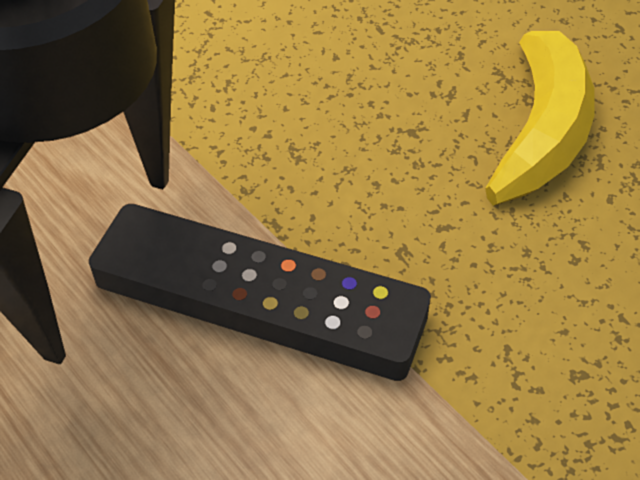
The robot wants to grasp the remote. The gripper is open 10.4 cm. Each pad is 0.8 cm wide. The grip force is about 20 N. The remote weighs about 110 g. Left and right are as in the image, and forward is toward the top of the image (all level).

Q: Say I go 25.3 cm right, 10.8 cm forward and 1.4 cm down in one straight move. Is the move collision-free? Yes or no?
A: No
